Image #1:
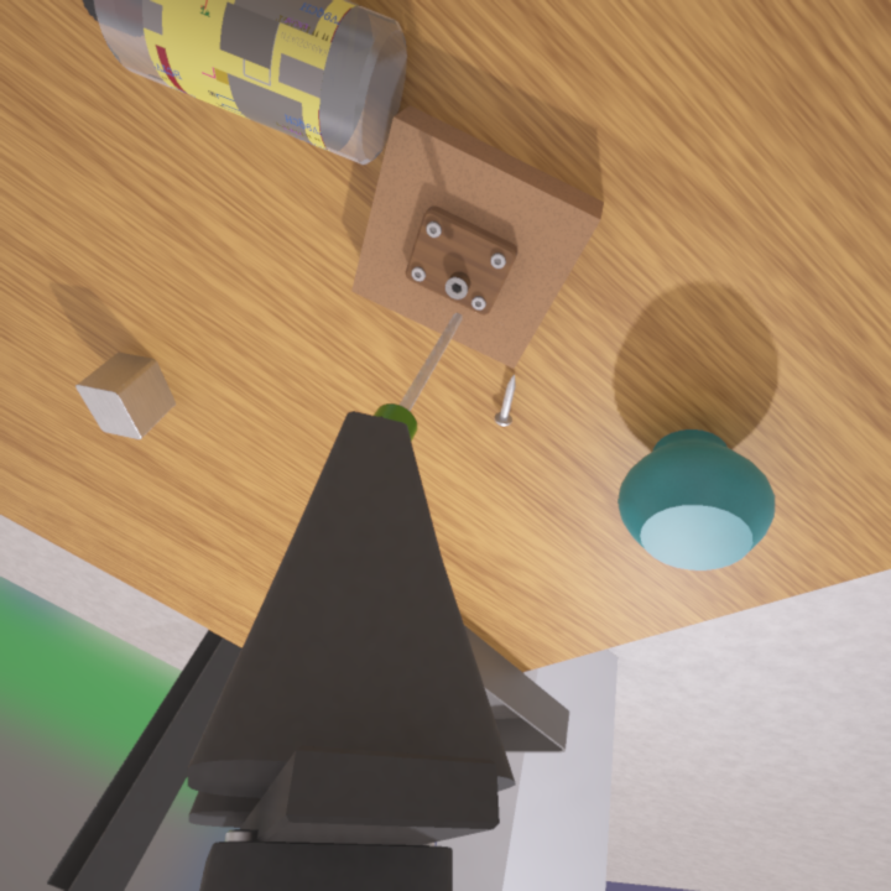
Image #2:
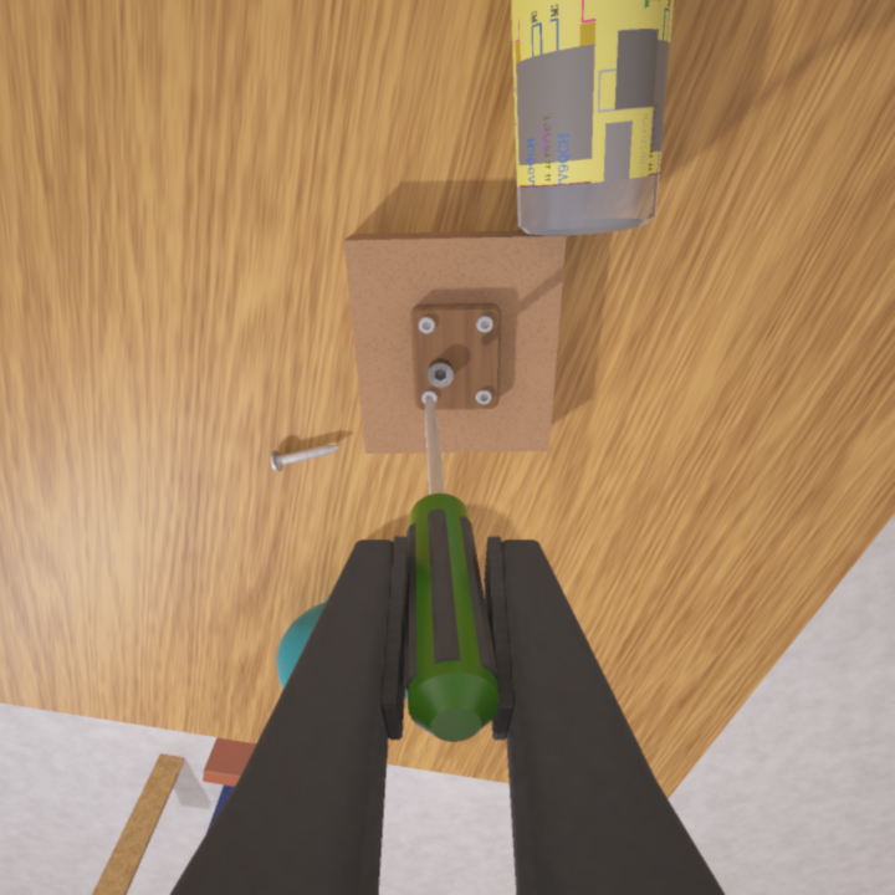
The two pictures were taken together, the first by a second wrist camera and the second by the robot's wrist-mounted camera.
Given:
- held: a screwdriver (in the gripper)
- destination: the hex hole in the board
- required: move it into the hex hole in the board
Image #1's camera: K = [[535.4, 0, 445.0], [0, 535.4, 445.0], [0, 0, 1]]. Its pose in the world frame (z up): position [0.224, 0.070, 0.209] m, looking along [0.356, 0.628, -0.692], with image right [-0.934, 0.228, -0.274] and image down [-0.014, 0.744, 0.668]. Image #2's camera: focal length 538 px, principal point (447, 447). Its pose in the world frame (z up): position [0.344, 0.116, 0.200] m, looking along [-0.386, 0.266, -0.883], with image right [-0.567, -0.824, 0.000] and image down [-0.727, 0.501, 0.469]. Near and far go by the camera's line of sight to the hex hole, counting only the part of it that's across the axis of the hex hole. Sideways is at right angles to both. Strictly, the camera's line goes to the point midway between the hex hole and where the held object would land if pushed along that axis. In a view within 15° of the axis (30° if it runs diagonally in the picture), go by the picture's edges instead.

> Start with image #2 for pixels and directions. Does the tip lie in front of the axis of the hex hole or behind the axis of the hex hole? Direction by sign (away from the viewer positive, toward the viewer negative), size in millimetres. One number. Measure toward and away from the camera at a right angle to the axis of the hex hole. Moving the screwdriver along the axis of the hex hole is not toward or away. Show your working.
Image #2: tip at (429, 403), hex hole at (440, 375)
Image #1: tip at (458, 316), hex hole at (456, 288)
Let g be the gap along the axis, d the offset away from image #2's camera, and s the offset to the right in image #2
s ≈ -3.0 mm
In image #2 it looks 9.0 mm out along the axis: 0.35 g + 0.94 d + 0.02 s = 9.0
In image #1 it looks 8.2 mm out along the axis: 0.52 g - 0.02 d - 0.86 s = 8.2
Solving: g = 11.0 mm, d = 5.5 mm
Answer: 5.5
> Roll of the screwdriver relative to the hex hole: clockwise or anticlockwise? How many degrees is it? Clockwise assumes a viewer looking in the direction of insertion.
Unclear from this view: probably between 17° clockwise and 12° anticlockwise. I'd look again from closer, or from another side.
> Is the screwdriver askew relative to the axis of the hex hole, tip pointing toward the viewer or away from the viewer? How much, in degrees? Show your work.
Tip at (429, 403)
50 mm back along its center line: (436, 481)
If it were straight, that would be at (424, 486)
The difference has a component of 5.5 px toward the viewer
At about 3.56 px/mm, that's 5.5 / 3.56 = 1.5 mm
Its rear end leans asin(1.5 / 50) = 2° that way, so its tip points away from the viewer
Answer: Away, 2°
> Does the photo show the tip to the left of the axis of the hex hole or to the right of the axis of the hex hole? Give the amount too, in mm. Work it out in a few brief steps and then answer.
Tip at (429, 403), hex hole at (440, 375)
Gap along the axis ≈ 11.3 mm
Pushed straight in, it lands at (430, 390)
Its miss has a component of 8.8 px to the left
Scale that way ≈ 2.96 px/mm
Offset = 8.8 / 2.96 = 3.0 mm
Answer: Left, 3.0 mm
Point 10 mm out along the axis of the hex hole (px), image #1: (449, 301)
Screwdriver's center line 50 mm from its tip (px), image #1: (414, 390)
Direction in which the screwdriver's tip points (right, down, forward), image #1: [0.28, -0.62, 0.73]
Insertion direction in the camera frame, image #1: [0.27, -0.67, 0.69]
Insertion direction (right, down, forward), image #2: [0.00, -0.47, 0.88]
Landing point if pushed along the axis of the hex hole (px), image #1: (465, 301)
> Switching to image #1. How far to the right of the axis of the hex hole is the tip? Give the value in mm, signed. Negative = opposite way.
5.5
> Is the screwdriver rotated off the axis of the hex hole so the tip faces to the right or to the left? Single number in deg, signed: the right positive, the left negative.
2
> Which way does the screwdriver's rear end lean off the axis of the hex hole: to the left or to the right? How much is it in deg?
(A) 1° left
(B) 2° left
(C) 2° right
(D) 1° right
B
